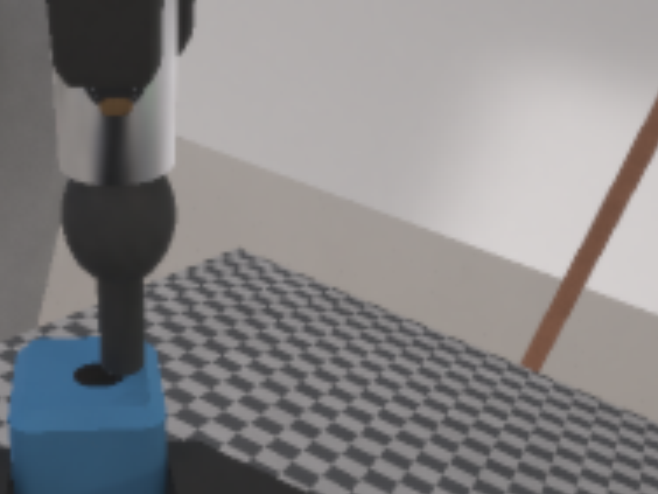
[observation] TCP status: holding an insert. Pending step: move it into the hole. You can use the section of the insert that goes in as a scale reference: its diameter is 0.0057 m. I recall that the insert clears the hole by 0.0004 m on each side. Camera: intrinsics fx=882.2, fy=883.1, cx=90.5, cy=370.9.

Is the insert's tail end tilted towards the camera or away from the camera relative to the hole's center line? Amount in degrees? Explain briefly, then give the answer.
If it were straight, the insert would be seen about 62° from end-on
It's seen about 54° from end-on
Its tail end leans 62 - 54 = 8° towards the camera, so its tip points away from the camera
So: Towards, 8°
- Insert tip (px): [122, 363]
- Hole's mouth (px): [99, 374]
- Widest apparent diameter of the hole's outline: 50 px
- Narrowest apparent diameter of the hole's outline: 24 px
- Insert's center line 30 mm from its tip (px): [116, 134]
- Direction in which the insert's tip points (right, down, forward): [0.04, 0.81, 0.59]
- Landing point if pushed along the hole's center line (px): [122, 376]
